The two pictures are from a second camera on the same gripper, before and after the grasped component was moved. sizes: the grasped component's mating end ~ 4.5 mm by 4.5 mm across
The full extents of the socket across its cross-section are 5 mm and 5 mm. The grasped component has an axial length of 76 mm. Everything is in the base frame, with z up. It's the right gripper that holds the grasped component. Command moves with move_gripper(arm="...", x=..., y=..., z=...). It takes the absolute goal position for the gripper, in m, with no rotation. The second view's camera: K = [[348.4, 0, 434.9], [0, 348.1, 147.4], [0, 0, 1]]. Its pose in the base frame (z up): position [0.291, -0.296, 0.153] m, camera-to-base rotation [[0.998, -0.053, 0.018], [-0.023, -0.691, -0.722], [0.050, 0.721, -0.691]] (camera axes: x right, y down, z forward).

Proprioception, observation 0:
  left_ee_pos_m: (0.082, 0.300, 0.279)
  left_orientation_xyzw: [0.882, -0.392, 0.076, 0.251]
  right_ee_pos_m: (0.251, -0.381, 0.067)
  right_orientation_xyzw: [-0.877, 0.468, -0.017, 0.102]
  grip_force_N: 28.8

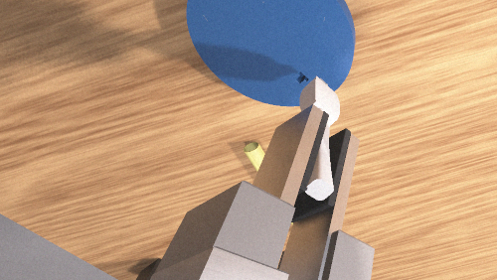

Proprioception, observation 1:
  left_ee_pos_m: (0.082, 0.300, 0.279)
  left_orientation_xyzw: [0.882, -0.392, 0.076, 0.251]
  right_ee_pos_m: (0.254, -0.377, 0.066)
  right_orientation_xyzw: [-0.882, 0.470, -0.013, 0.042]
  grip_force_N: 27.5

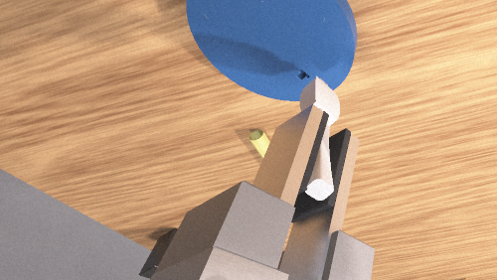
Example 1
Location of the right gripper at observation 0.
(0.251, -0.381, 0.067)
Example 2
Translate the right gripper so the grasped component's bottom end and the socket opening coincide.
move_gripper(arm="right", x=0.243, y=-0.379, z=0.056)
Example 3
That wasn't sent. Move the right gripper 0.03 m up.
move_gripper(arm="right", x=0.254, y=-0.377, z=0.096)
